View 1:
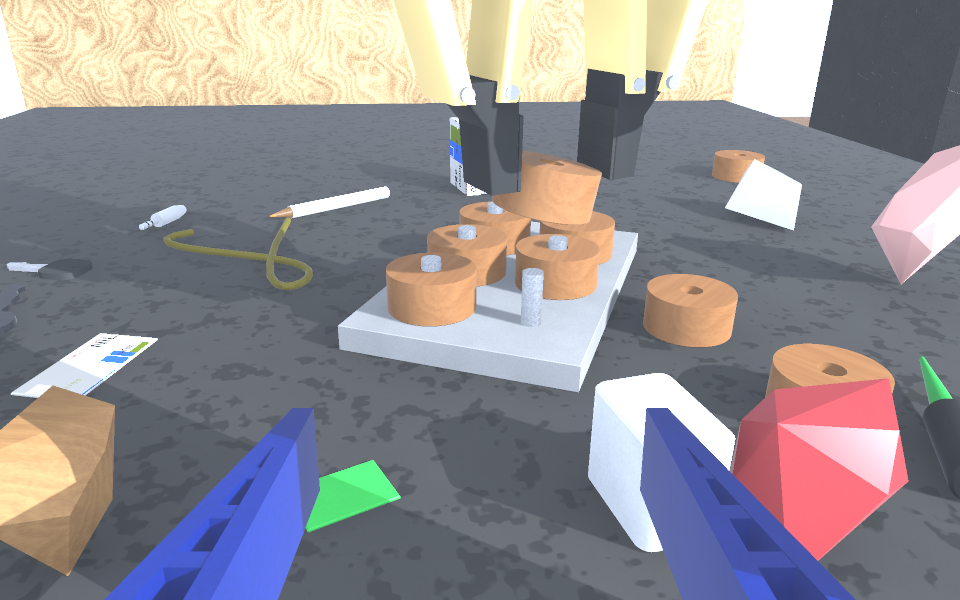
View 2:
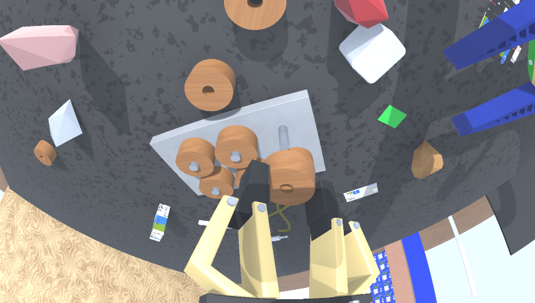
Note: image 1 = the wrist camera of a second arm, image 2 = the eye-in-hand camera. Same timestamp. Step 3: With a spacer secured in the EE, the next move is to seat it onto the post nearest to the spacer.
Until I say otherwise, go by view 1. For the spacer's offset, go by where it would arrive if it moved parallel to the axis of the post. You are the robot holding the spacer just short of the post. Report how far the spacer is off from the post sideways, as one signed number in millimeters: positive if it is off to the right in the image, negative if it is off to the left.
+1.8 mm
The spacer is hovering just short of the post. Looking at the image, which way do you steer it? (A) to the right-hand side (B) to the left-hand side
B
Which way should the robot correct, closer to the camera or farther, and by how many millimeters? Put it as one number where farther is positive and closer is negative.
+2.8 mm
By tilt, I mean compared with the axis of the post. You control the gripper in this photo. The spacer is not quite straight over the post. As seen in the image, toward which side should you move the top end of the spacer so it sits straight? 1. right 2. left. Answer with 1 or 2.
2
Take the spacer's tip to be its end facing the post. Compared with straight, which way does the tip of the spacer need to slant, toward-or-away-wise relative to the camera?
Away from the camera
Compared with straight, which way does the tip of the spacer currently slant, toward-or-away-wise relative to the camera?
Toward the camera
